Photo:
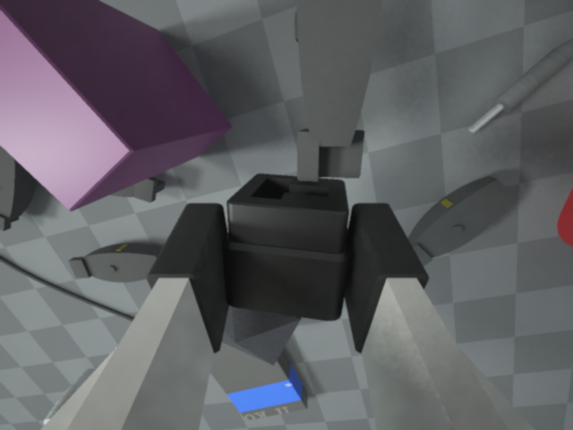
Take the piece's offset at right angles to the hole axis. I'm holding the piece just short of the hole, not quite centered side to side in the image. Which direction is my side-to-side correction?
Leftward.

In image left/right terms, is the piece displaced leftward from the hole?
No

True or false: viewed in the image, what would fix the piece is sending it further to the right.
False

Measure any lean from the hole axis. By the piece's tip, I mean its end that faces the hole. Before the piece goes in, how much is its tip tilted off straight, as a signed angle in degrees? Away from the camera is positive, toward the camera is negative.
-2°

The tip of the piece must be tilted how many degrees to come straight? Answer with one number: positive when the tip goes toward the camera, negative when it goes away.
-2°

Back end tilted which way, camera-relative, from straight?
Away from the camera.

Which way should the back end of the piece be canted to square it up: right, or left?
It should be canted right.

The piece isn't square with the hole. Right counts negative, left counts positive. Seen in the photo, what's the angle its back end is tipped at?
2°

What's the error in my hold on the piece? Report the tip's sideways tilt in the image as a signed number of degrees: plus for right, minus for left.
2°

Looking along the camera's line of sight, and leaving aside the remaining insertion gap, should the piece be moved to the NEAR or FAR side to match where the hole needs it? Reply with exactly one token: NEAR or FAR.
NEAR

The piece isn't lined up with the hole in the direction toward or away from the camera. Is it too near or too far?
Too far
